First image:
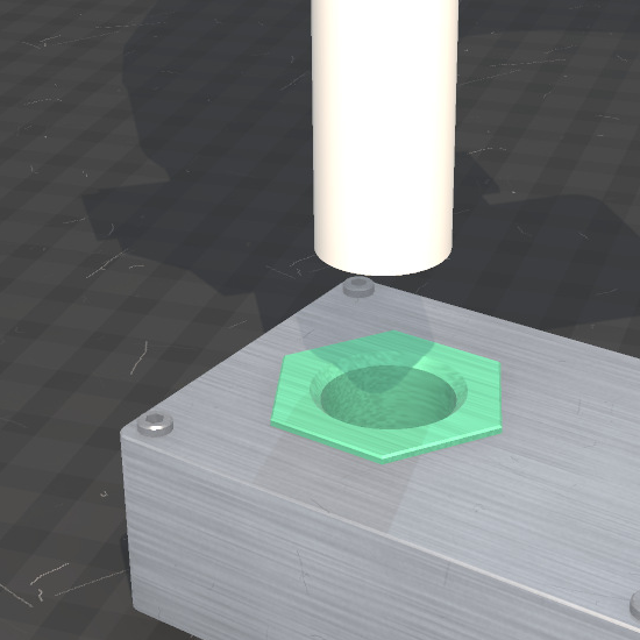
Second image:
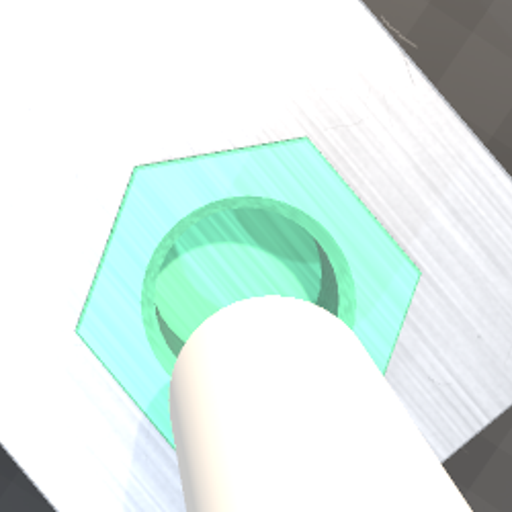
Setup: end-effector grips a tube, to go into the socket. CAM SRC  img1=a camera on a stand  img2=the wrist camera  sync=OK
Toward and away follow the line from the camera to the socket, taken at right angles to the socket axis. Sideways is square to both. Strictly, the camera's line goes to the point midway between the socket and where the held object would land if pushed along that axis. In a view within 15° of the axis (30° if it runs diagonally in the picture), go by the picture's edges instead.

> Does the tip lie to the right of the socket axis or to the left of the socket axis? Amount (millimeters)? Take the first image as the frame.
1 mm left

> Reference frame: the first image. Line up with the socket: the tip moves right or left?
Right

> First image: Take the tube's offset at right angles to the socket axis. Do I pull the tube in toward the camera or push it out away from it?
Pull it in toward the camera, 4 mm.

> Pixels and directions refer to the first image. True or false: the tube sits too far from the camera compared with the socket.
True

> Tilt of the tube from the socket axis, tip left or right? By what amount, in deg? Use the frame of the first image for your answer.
0 deg
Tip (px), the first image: [382, 245]
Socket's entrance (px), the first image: [388, 388]
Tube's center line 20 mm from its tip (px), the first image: [383, 142]
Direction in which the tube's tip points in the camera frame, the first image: [0.02, 0.88, 0.47]
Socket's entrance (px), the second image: [248, 303]
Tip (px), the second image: [273, 400]
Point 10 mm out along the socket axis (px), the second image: [256, 323]
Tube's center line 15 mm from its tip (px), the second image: [291, 446]
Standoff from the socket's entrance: 27 mm
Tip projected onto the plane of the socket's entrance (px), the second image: [247, 335]
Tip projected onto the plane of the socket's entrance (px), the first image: [381, 377]
